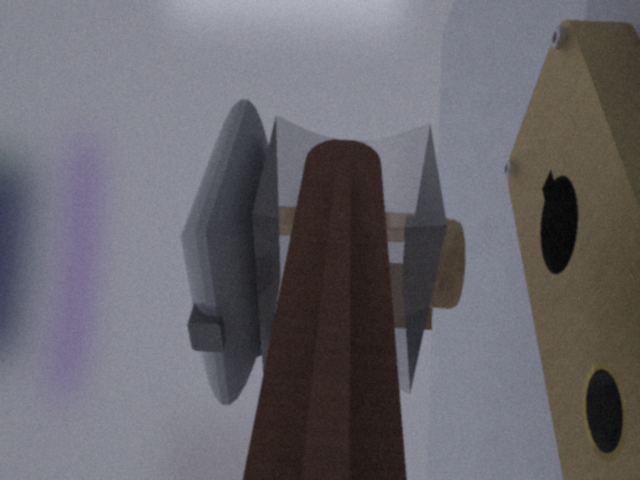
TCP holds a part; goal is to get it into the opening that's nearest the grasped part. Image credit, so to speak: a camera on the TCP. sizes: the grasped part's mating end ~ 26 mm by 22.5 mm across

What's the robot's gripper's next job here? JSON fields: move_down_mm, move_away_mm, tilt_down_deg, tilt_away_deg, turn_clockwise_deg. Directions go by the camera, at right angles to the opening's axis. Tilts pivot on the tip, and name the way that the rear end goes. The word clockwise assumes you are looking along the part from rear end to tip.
{"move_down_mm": -11.2, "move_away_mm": -2.7, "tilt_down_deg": 0, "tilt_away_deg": 0, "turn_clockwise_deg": 11}
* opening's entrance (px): (557, 225)
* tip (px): (455, 264)
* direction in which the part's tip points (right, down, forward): [1.00, 0.06, -0.03]
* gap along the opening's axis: 23.7 mm
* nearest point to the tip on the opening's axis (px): (460, 219)
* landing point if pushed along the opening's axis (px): (550, 269)
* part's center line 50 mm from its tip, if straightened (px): (258, 252)
